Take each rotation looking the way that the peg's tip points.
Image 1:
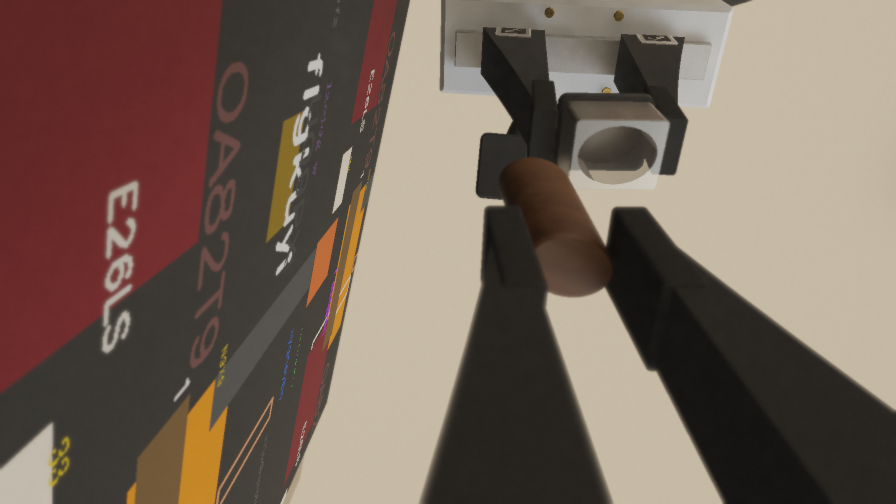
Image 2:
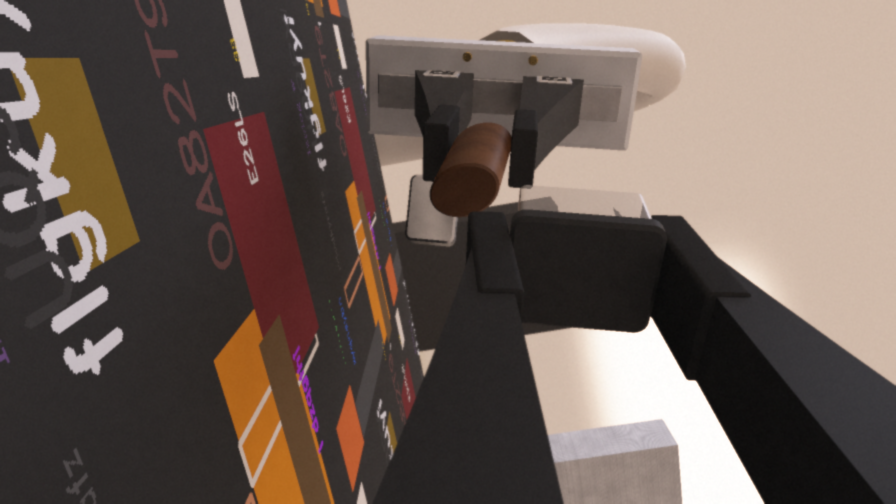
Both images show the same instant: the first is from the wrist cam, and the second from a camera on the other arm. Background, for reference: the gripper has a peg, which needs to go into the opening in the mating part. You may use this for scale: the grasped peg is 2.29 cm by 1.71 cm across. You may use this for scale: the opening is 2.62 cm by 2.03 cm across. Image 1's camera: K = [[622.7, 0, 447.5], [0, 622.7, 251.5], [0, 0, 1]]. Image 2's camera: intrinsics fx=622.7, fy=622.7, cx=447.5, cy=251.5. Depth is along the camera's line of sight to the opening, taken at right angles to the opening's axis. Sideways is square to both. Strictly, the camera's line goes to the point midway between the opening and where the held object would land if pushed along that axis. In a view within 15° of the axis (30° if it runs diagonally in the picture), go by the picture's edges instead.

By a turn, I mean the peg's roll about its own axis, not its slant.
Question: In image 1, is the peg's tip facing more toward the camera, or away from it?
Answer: Away

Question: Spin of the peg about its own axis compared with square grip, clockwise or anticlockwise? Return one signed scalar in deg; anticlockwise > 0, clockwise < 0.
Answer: -30
